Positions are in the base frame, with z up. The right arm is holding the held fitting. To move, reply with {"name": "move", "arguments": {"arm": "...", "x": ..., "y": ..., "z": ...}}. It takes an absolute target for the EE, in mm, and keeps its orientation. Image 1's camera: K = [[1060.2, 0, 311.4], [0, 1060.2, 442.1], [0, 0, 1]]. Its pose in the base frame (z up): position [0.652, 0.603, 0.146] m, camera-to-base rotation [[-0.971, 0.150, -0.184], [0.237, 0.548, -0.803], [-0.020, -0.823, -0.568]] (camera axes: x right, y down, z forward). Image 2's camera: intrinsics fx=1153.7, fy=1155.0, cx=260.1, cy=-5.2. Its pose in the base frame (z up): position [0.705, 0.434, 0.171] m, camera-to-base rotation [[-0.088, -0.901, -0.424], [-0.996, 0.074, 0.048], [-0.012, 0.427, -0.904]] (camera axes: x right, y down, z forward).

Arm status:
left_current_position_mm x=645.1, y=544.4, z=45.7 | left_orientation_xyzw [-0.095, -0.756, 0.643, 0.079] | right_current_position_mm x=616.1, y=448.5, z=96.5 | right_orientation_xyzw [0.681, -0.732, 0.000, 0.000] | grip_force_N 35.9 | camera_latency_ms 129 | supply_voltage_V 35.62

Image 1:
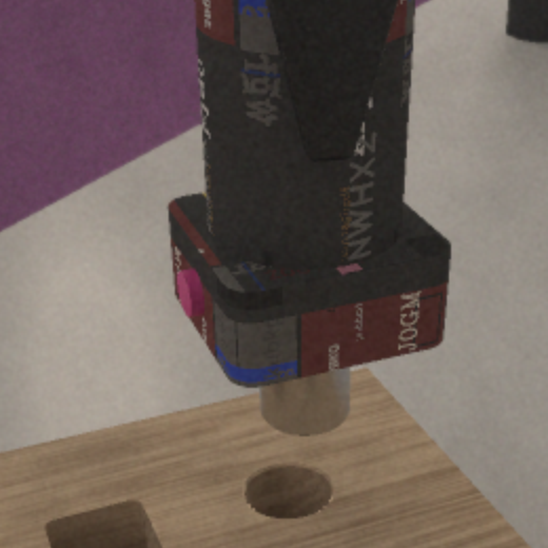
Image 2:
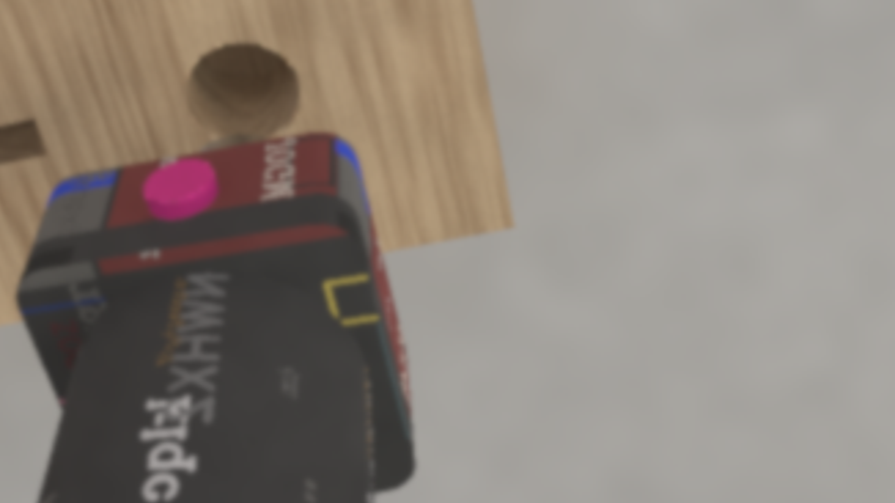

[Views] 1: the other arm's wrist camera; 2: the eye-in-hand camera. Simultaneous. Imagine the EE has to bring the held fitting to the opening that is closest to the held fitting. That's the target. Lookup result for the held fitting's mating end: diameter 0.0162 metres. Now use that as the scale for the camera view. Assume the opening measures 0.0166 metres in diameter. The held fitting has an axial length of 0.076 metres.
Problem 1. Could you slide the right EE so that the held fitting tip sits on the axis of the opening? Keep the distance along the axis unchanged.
{"name": "move", "arguments": {"arm": "right", "x": 619.8, "y": 448.9, "z": 96.5}}
